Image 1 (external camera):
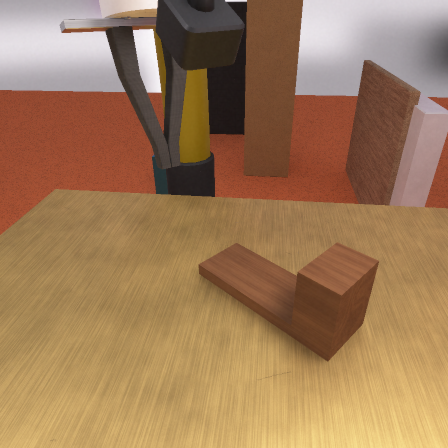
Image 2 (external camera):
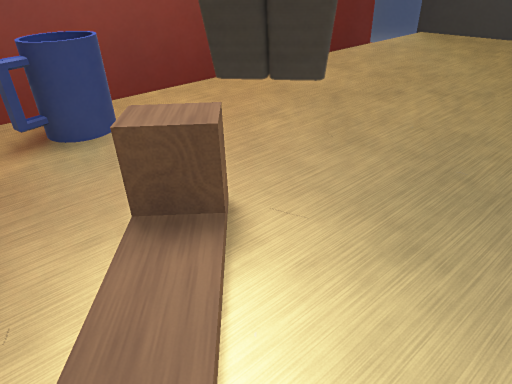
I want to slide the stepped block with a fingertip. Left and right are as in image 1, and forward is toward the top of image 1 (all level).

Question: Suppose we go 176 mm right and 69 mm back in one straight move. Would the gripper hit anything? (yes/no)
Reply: no
